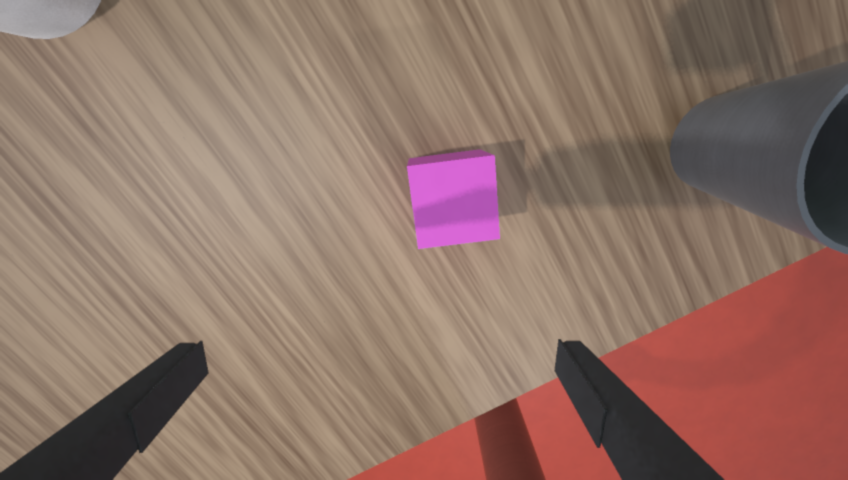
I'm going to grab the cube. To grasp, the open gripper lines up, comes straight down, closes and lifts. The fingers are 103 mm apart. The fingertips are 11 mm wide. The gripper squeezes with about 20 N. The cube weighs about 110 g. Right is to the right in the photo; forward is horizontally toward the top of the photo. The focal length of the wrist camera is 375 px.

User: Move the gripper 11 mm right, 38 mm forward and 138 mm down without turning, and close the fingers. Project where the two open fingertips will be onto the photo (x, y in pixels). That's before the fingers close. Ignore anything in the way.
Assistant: (333, 170) and (500, 170)

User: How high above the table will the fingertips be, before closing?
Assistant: 27 mm

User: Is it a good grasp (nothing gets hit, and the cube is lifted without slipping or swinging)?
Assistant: Yes

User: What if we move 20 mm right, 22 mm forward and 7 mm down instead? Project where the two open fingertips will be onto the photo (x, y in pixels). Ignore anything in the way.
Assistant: (274, 276) and (620, 276)

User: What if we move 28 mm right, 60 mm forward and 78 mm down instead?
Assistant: (341, 135) and (571, 137)

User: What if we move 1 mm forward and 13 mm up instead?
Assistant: (179, 384) and (573, 381)

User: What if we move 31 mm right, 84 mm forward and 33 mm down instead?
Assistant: (315, 59) and (643, 62)

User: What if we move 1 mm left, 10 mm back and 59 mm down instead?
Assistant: (277, 297) and (505, 296)

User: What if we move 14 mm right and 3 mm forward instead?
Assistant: (251, 346) and (602, 344)

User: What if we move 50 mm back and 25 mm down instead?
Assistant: (261, 427) and (520, 424)
